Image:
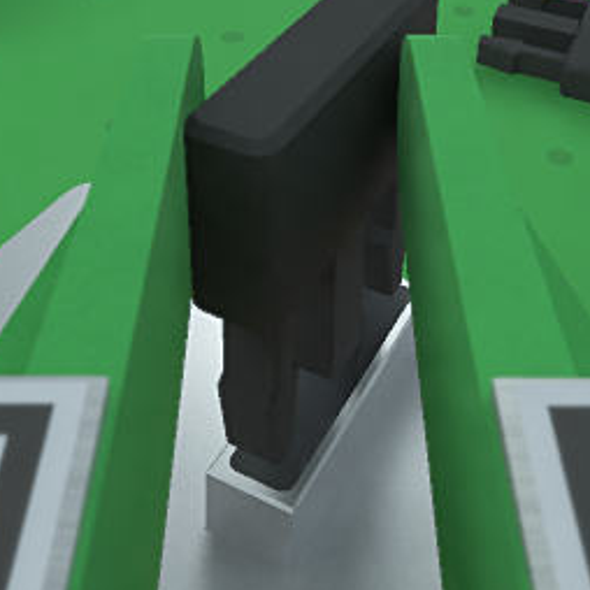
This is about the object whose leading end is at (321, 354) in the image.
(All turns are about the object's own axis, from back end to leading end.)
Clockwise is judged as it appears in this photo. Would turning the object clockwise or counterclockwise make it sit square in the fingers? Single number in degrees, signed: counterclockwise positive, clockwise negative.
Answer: 28
